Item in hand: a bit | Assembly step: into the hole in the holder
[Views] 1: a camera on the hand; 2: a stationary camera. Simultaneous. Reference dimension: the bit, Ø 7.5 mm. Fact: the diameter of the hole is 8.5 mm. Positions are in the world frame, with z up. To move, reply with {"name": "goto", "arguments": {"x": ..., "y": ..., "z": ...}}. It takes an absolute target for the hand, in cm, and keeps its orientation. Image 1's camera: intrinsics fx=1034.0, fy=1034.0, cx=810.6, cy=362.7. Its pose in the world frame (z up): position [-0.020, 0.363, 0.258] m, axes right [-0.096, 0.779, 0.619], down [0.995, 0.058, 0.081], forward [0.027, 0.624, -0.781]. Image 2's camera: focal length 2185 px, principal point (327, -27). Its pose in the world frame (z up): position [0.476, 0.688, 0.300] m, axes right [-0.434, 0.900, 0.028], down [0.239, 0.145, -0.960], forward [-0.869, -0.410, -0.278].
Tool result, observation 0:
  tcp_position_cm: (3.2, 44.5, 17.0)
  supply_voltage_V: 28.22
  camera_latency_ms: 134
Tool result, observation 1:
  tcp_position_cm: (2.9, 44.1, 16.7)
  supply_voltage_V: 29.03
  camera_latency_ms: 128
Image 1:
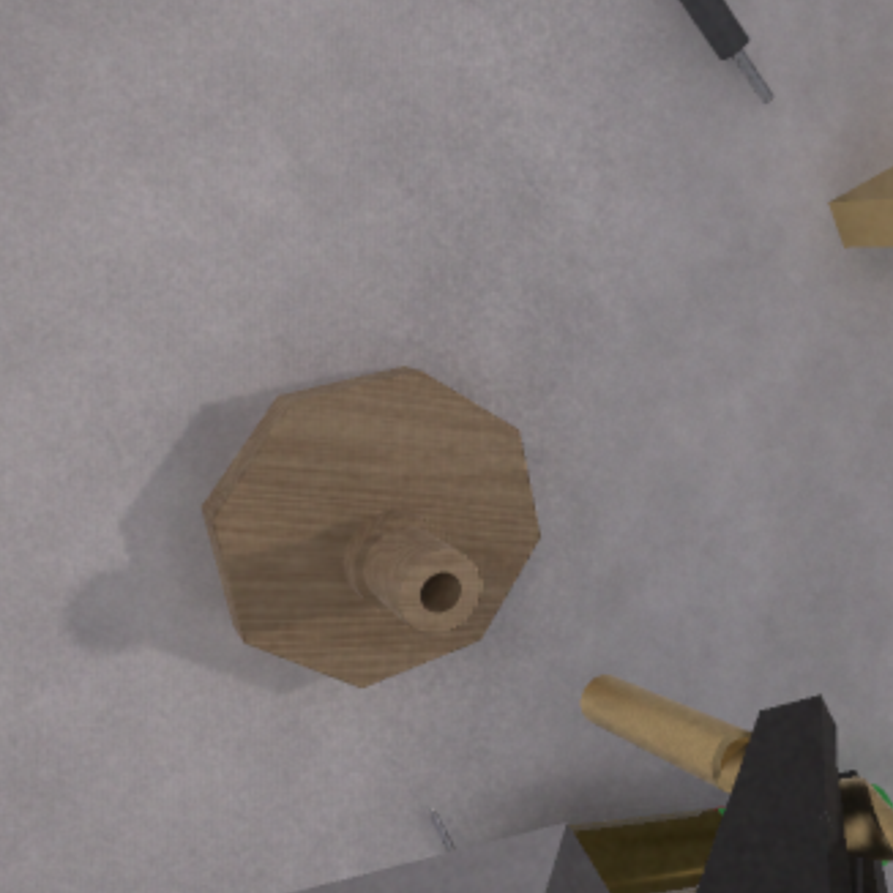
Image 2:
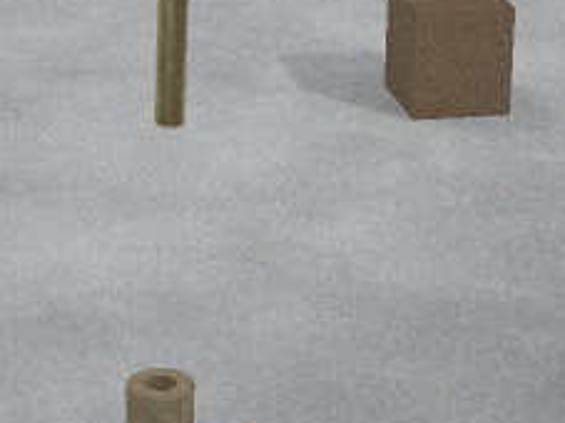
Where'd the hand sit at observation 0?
(3.2, 44.5, 17.0)
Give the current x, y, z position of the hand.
(2.9, 44.1, 16.7)
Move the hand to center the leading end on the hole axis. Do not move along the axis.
{"name": "goto", "arguments": {"x": 3.0, "y": 44.0, "z": 16.7}}
